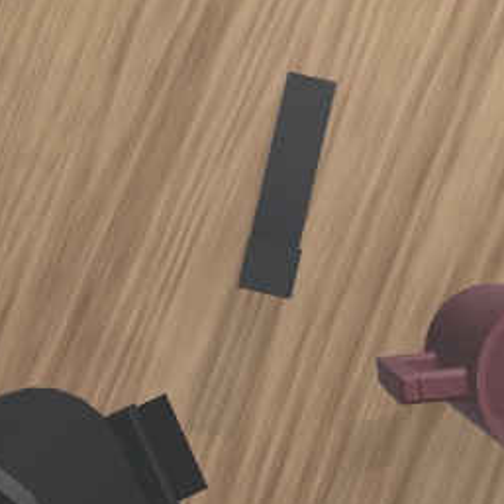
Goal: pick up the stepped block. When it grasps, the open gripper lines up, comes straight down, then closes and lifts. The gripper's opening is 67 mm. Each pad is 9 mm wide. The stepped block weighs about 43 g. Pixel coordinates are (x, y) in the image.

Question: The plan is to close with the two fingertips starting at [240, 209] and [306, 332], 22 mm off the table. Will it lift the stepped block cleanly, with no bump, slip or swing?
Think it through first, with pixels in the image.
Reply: Way in: clear.
The fingers overlap it by 18 mm from their tips.
Width at the pads: 33 mm
Once gripped, the pads press on it head-on.
Weight: about 43 g
Center of mass: [281, 213], 27 mm horizontally from the middle of where it's gripped
The pads can hold that.
Answer: Yes
